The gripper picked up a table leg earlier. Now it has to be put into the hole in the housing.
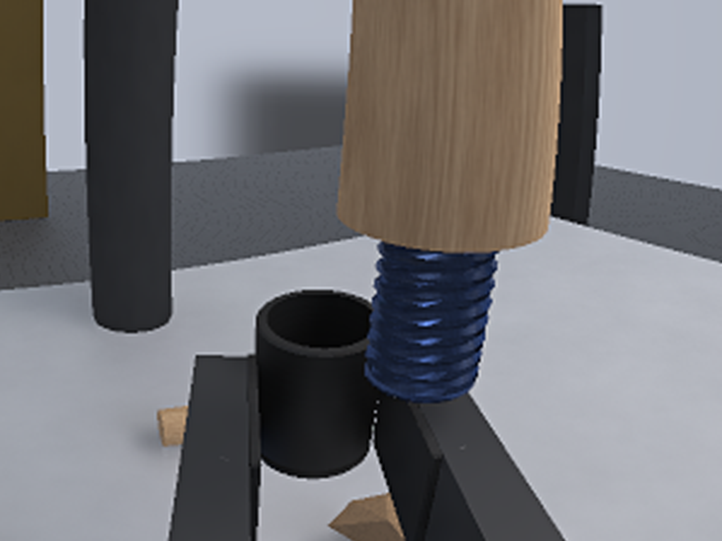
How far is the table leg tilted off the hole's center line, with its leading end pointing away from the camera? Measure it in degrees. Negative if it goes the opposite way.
-5
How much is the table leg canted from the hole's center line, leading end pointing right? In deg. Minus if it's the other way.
-1
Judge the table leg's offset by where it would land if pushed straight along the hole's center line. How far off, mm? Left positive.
-15 mm
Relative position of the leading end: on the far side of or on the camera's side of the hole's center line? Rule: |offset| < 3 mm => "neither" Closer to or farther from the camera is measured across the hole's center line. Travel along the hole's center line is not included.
camera's side
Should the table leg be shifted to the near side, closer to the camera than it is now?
No
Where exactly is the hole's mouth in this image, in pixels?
(321, 318)
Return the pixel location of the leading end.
(420, 375)
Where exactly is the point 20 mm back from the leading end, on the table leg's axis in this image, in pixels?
(440, 239)
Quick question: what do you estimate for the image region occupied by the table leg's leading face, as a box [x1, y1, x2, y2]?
[367, 350, 472, 403]
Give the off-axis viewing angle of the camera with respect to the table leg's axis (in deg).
60
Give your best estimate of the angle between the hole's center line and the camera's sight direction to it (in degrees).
59
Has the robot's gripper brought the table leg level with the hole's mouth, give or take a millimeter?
yes
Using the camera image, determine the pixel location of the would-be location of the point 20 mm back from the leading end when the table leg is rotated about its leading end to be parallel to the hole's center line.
(439, 244)
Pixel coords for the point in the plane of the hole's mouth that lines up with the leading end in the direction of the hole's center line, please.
(419, 379)
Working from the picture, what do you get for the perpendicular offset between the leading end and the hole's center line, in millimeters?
21
